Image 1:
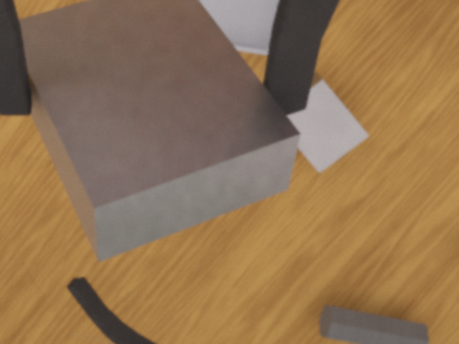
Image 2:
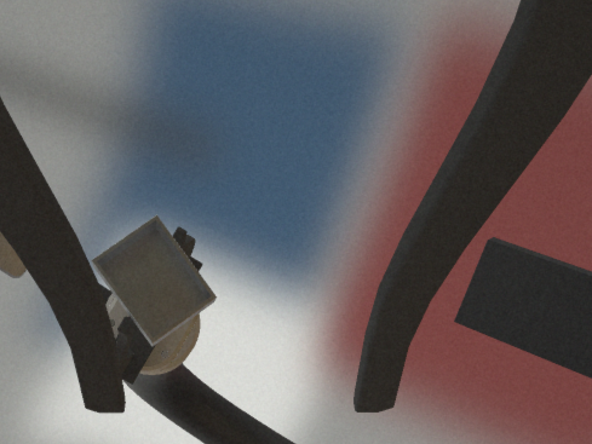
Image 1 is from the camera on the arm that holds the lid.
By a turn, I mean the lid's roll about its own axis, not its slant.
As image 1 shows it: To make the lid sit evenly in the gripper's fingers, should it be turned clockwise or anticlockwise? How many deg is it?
23.7° clockwise
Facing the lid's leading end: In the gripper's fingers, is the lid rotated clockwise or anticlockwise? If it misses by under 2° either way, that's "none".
Clockwise
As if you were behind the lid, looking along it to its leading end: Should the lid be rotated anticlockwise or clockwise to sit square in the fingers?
Clockwise
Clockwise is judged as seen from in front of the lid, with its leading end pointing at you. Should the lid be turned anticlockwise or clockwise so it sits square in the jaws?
Anticlockwise
